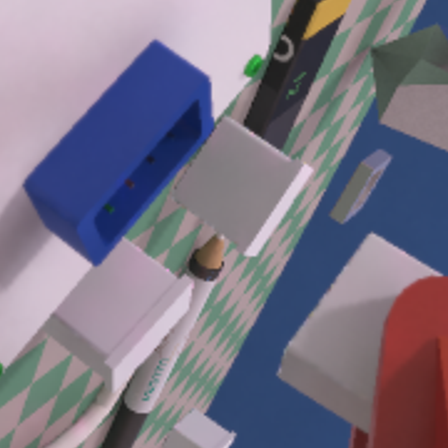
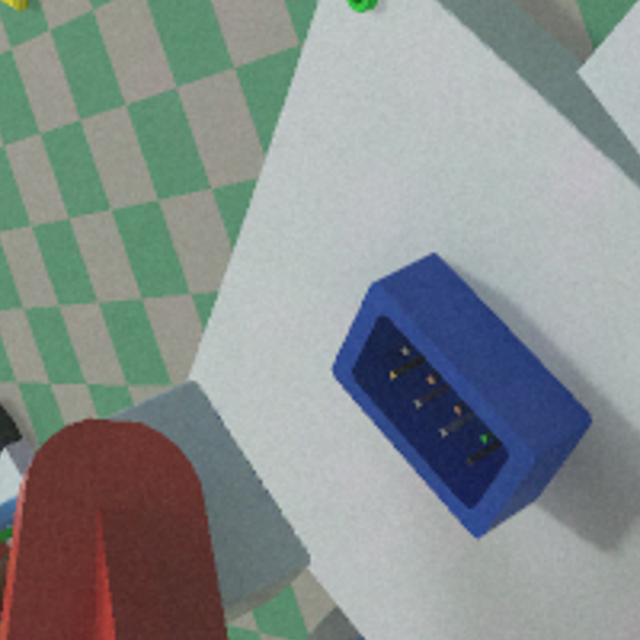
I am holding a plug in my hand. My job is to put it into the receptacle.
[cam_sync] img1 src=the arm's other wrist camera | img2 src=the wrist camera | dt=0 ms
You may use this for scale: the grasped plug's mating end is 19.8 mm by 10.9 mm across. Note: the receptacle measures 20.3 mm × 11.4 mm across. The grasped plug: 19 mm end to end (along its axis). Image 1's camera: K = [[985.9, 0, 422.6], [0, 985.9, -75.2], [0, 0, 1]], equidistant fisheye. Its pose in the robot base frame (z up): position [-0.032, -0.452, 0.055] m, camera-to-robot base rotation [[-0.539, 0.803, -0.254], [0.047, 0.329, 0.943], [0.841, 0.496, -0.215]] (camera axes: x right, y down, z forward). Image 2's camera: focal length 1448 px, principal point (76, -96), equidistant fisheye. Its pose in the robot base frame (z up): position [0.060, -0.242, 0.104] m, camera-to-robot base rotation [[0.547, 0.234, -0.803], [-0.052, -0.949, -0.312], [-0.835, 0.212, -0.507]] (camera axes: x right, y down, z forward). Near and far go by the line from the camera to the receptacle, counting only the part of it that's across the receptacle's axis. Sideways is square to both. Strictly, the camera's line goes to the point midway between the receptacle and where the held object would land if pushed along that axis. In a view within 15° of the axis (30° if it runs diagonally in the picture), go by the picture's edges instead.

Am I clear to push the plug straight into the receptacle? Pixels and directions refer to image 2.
Not yet. Roll the plug 9° counterclockwise, as seen from its back end. Move the plug 2 mm down in the image and 5 mm farther from the camera. Then guide it straight in.
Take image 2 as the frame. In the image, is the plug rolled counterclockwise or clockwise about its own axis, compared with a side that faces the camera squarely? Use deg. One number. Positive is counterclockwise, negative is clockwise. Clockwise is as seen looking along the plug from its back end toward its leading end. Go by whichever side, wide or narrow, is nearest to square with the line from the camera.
+11
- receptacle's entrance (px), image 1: (150, 174)
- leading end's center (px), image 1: (323, 304)
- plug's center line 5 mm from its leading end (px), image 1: (357, 325)
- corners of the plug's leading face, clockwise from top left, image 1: (372, 228), (357, 265), (275, 378), (284, 348)
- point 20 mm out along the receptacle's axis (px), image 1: (282, 267)
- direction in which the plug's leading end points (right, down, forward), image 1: [-0.85, -0.48, 0.21]
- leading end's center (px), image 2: (234, 489)
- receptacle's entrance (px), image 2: (426, 412)
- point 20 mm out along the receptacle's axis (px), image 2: (274, 498)
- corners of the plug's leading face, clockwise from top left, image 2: (194, 374), (316, 560), (273, 600), (161, 425)
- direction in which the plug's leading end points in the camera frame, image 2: [0.84, -0.21, 0.49]
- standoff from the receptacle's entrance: 26 mm
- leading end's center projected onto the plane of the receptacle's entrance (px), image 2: (441, 376)
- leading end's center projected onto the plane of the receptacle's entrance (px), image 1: (157, 188)
